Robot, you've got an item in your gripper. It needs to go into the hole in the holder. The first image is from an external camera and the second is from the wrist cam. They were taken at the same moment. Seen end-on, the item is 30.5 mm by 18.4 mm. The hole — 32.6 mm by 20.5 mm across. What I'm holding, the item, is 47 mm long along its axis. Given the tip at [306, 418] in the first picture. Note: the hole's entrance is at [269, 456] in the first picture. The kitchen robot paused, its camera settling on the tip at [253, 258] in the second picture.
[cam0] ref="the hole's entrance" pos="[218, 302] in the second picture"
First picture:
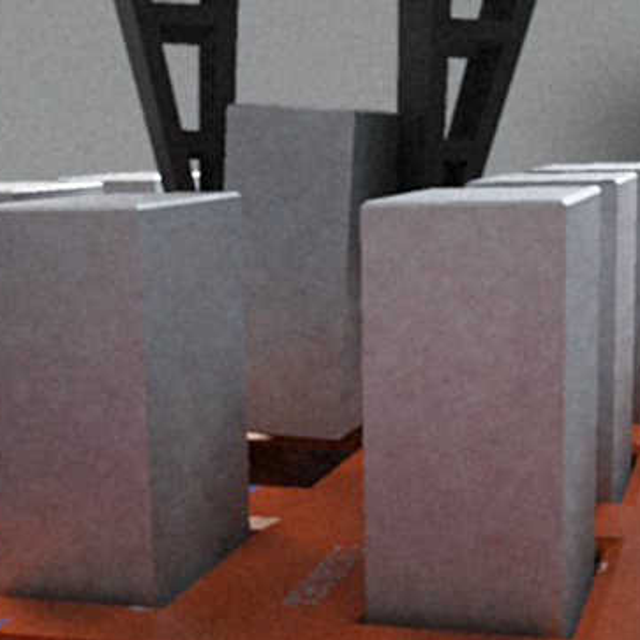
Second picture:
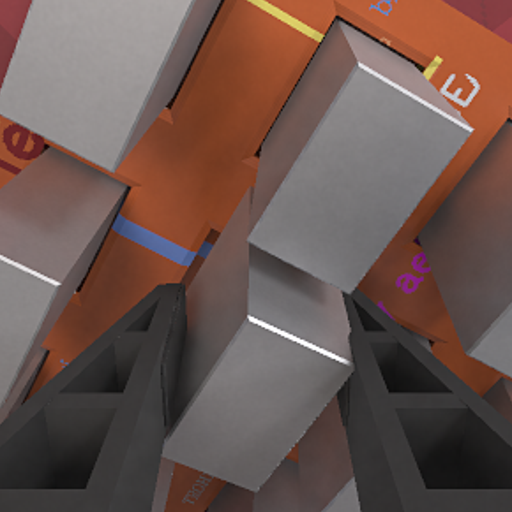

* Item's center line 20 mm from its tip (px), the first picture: [312, 288]
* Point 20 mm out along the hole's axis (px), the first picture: [266, 318]
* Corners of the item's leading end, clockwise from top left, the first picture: [219, 429], [280, 398], [384, 408], [335, 441]
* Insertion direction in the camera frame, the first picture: [0.03, 0.98, 0.19]
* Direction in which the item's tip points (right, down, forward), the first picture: [-0.04, 0.98, 0.19]
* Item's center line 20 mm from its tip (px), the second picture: [253, 310]
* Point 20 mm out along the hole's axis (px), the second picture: [206, 356]
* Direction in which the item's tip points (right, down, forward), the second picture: [0.00, -0.44, 0.90]
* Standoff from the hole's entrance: 3 mm
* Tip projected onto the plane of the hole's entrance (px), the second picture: [253, 252]
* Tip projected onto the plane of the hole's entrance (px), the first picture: [306, 435]

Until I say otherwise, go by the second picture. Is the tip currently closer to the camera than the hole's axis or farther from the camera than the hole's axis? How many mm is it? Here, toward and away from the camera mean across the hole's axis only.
15 mm closer

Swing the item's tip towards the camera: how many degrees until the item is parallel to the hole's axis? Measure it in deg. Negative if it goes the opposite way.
0

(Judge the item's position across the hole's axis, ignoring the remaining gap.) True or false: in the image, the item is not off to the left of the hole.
True

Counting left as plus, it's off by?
-6 mm

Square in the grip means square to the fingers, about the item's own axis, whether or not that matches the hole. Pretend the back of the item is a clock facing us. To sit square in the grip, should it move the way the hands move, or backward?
It should move backward, 29°.

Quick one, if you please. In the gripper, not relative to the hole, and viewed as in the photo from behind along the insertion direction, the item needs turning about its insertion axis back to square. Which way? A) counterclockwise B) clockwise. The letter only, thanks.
A

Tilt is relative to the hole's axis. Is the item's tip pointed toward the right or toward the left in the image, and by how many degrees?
Toward the left, 4°

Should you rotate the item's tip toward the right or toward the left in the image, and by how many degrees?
Toward the right, 4°

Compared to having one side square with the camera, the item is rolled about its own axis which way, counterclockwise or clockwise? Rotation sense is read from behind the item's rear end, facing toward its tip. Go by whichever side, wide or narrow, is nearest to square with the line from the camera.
Clockwise

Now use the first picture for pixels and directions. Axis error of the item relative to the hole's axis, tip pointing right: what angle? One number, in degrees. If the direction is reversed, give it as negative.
-4

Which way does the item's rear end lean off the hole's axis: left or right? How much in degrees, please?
4° right

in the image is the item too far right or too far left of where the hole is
too far right
